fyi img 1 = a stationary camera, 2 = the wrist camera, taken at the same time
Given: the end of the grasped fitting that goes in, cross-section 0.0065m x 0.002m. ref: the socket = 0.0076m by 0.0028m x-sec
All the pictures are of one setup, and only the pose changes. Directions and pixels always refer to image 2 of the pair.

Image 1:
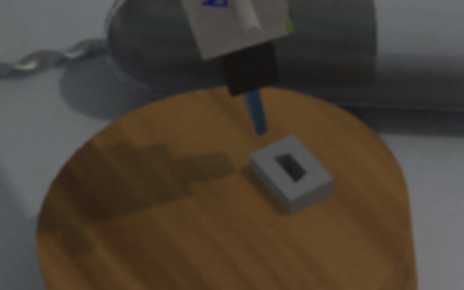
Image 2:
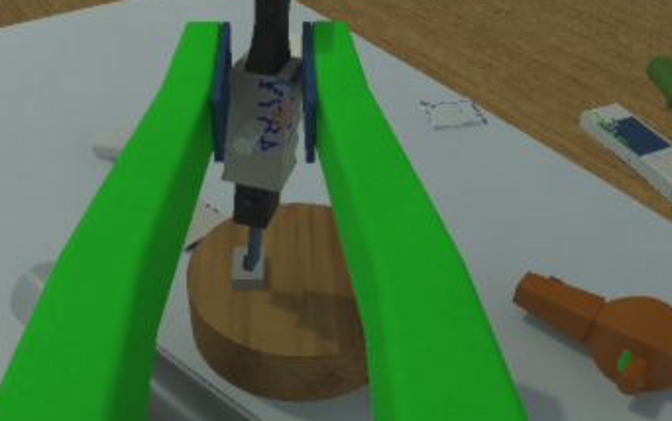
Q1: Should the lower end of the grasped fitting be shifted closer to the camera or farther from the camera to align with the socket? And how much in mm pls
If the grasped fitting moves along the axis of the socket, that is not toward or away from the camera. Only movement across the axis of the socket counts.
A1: farther, 7.0 mm
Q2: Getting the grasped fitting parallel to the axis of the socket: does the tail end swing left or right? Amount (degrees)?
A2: left, 5 degrees
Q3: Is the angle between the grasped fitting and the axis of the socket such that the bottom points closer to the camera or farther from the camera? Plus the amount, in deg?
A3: closer, 6 degrees
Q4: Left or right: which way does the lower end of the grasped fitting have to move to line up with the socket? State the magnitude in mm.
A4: left, 1.2 mm

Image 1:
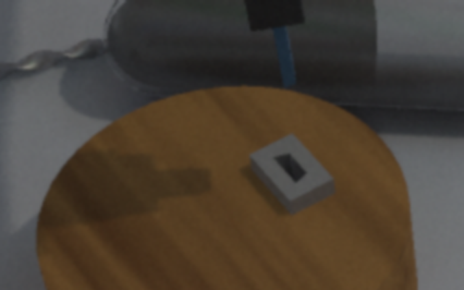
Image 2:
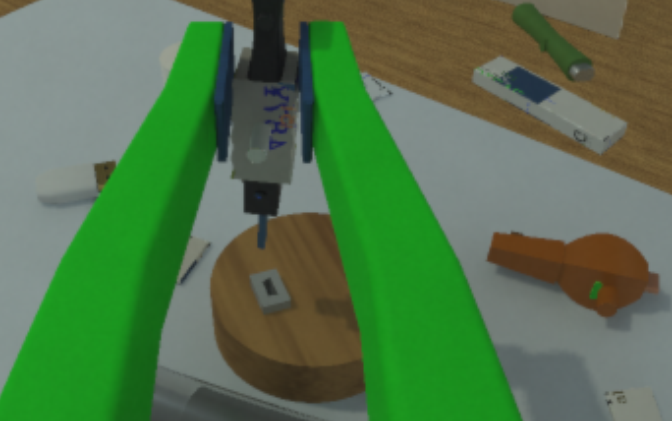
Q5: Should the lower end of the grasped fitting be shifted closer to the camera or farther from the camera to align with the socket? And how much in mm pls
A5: farther, 0.6 mm
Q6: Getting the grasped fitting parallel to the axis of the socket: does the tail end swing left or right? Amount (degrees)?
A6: left, 2 degrees
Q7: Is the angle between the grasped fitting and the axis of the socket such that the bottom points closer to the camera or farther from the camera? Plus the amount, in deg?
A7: closer, 1 degree
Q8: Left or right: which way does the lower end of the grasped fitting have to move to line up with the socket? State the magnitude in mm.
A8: right, 1.9 mm

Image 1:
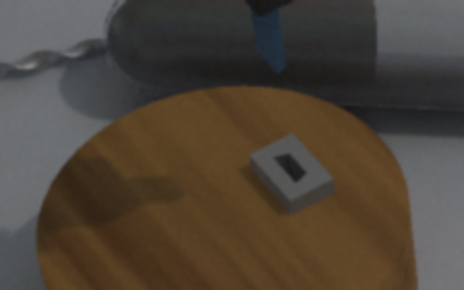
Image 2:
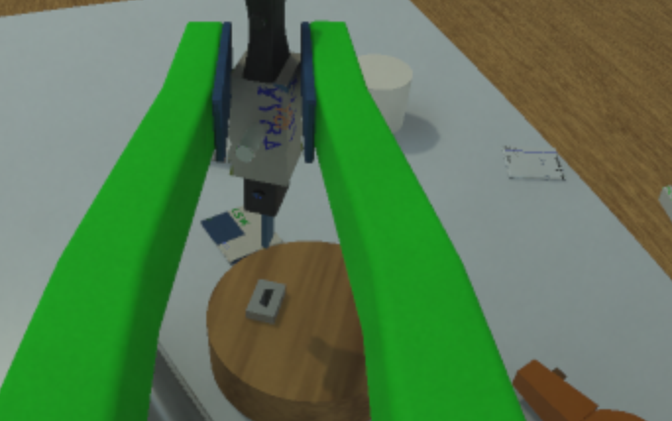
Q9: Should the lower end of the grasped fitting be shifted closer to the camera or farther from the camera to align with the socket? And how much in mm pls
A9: farther, 0.1 mm
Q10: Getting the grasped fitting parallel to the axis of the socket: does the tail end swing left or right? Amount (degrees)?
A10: 0 degrees
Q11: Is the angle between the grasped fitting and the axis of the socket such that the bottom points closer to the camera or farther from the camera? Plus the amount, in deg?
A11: 0 degrees
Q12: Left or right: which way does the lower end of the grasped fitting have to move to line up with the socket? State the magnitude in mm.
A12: left, 0.4 mm
